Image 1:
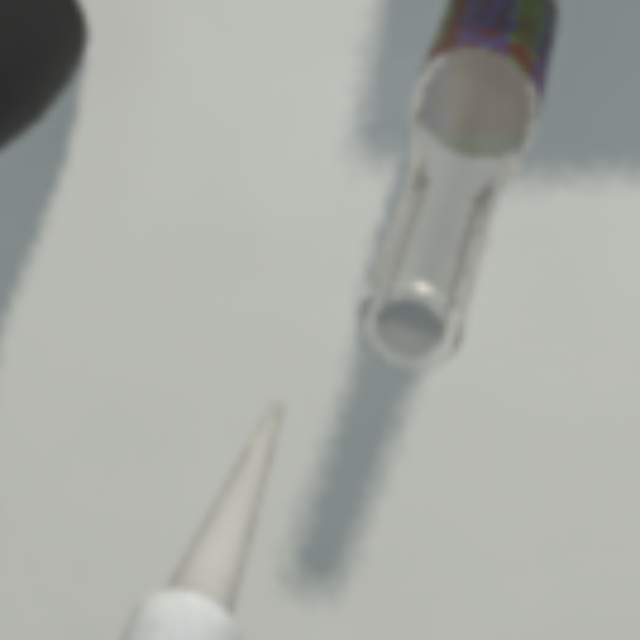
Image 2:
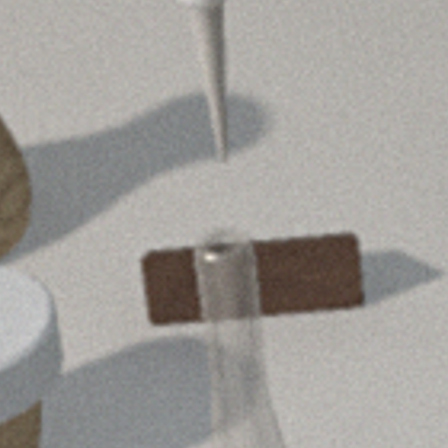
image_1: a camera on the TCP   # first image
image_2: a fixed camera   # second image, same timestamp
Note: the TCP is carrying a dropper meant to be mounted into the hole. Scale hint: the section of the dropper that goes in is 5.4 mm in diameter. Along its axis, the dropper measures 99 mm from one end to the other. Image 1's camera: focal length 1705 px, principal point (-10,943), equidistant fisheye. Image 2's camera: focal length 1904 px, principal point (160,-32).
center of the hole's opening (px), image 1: (410,328)
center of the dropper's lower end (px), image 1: (278,404)
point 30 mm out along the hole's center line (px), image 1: (349,523)
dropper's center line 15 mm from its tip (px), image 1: (234,513)
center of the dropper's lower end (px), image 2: (224,161)
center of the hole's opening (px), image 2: (223,241)
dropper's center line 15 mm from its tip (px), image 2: (214,77)
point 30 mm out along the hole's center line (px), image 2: (204,81)
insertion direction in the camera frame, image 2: [0.11, 0.89, 0.43]
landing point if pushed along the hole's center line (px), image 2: (236,269)
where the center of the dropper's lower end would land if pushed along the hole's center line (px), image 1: (325,285)

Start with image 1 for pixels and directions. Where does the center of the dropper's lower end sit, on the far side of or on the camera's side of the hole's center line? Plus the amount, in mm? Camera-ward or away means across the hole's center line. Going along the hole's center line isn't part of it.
1.3 mm to the camera's side

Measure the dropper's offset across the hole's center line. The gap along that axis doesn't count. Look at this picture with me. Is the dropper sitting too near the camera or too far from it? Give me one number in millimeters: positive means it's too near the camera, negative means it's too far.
+1.3 mm

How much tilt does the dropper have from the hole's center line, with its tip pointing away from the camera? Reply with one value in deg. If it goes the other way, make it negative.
0.0

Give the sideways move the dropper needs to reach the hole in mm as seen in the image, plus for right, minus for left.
+8.4 mm

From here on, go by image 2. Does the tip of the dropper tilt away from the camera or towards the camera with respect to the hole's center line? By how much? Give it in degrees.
0.0°
